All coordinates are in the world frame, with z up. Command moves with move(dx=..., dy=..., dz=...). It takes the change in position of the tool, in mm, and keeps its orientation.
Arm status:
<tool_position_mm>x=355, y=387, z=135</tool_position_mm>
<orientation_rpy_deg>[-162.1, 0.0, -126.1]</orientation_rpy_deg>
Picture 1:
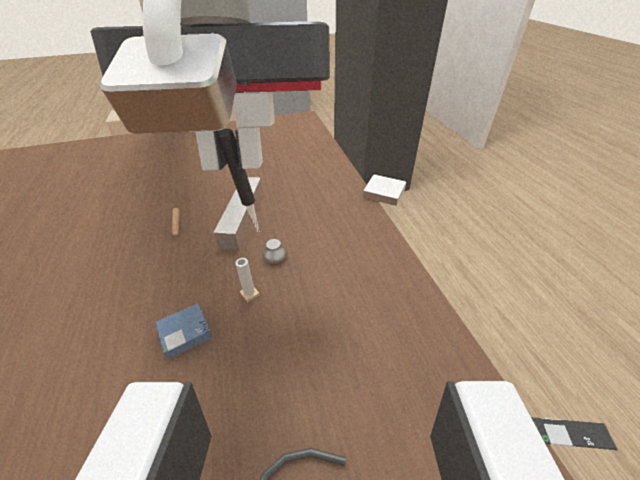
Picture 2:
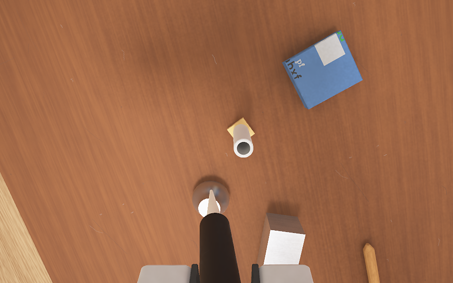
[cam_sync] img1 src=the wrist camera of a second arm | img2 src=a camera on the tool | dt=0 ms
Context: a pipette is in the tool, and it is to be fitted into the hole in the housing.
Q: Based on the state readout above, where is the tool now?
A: x=355, y=387, z=135
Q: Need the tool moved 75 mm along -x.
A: move(dx=-75, dy=0, dz=0)
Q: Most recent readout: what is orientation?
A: [-162.1, 0.0, -126.1]
